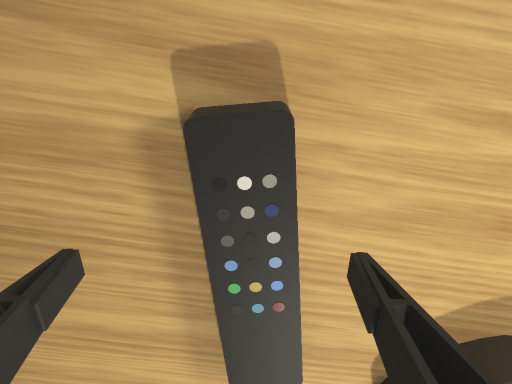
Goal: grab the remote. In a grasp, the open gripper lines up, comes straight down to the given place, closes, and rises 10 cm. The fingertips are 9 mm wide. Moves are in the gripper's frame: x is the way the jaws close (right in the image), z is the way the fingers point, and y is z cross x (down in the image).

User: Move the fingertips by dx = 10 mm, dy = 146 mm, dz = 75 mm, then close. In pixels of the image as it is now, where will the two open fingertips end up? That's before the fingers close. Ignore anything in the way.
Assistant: (190, 365) and (304, 366)

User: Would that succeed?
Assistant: Yes

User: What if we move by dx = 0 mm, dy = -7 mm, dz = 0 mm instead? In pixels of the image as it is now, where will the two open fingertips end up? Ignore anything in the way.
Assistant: (77, 242) and (351, 245)
